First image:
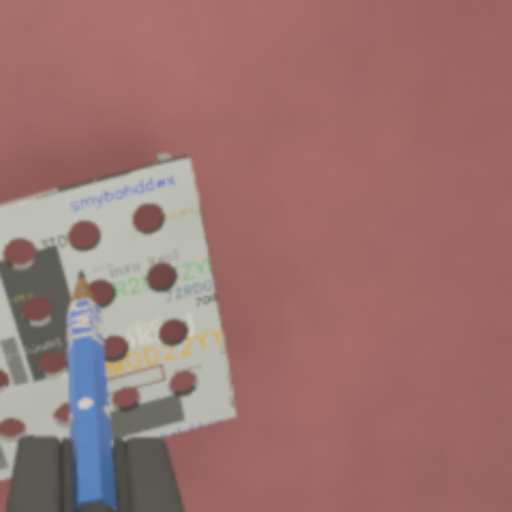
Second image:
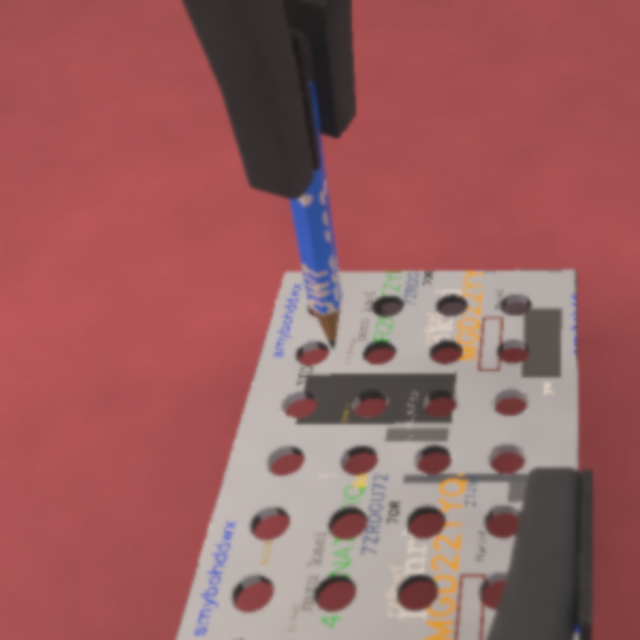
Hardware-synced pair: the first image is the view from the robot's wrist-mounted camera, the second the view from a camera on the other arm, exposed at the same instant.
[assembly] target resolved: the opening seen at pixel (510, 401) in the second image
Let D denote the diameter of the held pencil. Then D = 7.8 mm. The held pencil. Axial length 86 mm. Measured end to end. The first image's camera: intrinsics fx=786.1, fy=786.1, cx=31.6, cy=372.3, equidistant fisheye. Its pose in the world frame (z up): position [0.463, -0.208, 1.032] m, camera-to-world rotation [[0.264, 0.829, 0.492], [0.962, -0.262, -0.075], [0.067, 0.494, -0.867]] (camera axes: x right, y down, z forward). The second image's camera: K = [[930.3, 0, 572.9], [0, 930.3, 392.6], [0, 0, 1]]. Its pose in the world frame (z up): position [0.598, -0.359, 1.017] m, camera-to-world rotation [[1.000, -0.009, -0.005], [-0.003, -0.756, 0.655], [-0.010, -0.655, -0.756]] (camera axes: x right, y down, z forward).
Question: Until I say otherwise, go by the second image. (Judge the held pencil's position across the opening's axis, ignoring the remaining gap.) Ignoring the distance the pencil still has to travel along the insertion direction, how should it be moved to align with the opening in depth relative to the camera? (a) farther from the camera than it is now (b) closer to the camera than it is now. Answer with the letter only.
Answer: b
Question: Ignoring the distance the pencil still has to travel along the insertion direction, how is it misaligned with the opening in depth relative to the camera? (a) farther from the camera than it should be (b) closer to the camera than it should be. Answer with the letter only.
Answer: a
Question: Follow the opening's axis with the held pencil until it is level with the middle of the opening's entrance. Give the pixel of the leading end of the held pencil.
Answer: (337, 361)
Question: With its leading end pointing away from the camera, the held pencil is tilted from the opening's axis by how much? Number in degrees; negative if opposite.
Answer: 9
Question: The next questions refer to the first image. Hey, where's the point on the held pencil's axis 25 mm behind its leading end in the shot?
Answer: (84, 331)
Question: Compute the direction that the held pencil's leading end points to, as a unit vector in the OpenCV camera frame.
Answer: [0.02, -0.62, 0.78]
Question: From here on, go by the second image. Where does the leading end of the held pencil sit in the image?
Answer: (333, 347)
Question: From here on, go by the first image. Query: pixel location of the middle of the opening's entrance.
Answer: (68, 415)
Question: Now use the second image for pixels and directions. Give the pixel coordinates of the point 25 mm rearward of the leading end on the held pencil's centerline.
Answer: (322, 280)
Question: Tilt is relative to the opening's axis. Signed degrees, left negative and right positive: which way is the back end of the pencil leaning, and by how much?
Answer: +5°
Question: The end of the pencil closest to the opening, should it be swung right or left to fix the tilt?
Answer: It should be swung right.
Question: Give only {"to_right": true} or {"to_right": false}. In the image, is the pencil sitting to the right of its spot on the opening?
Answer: {"to_right": false}
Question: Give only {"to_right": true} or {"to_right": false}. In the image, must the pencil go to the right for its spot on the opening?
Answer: {"to_right": true}
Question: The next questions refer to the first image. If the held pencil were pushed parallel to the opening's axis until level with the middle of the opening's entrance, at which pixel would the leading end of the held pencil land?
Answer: (78, 264)
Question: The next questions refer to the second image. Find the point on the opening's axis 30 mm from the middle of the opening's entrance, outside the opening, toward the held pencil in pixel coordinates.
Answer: (501, 309)
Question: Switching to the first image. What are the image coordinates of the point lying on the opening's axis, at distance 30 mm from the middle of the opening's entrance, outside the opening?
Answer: (81, 481)
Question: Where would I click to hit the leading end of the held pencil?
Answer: (81, 271)
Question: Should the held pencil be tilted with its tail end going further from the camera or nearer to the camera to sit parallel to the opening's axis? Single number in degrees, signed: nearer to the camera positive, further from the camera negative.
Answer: 8
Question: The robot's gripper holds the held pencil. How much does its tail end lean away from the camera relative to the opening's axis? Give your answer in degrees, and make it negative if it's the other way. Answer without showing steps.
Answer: 8
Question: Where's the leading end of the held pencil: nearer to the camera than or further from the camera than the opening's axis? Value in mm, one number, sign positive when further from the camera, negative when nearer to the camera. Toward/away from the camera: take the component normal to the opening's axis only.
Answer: -43.3
